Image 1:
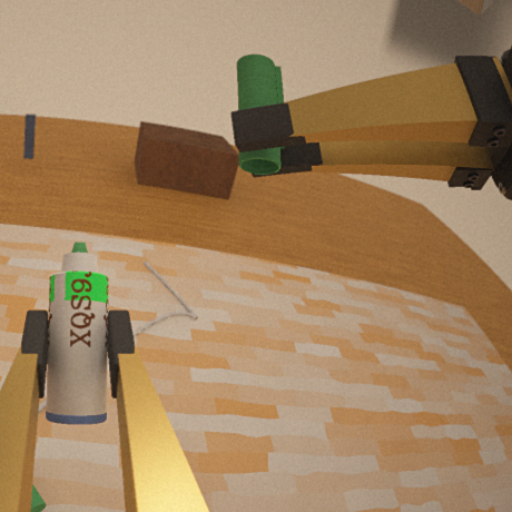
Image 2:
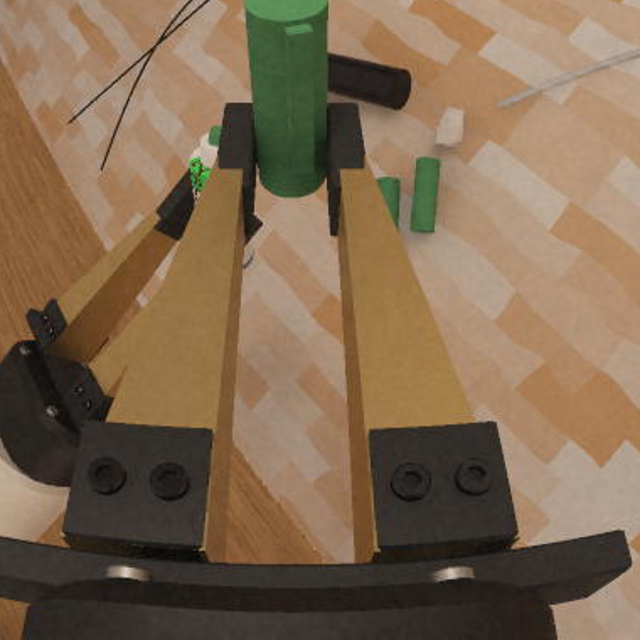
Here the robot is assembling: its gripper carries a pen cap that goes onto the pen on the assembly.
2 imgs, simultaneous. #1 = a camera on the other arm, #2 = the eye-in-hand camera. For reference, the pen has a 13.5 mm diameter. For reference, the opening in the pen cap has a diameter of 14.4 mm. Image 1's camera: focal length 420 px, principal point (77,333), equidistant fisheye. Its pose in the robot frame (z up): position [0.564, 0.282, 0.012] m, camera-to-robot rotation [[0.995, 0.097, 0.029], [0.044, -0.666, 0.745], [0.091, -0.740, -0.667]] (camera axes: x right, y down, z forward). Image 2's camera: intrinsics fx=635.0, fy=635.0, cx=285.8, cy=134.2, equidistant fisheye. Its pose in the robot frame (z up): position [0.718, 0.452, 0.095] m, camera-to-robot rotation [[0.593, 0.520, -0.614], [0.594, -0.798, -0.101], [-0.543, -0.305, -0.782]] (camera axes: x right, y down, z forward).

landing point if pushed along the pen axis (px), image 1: (267,242)
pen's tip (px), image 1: (79,243)
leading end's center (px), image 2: (292,174)
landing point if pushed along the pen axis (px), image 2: (292,260)
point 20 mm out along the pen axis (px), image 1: (81,193)
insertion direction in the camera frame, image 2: [0.00, 0.82, 0.58]

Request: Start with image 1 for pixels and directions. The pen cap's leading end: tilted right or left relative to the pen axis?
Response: left

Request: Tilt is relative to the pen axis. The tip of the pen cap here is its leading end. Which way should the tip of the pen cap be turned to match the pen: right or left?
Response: Right
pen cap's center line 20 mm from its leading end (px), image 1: (258,121)
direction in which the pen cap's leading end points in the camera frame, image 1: [-0.10, 0.99, 0.03]
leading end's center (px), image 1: (259,166)
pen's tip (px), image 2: (216,128)

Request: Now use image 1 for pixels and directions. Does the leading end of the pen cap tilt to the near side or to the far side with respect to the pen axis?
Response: far side

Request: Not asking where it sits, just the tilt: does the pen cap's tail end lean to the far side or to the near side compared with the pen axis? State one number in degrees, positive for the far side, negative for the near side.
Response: -4.0
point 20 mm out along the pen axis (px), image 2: (212,79)

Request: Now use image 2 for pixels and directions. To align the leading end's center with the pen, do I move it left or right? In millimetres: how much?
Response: 21 mm left

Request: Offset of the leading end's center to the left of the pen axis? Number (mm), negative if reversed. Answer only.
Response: -21
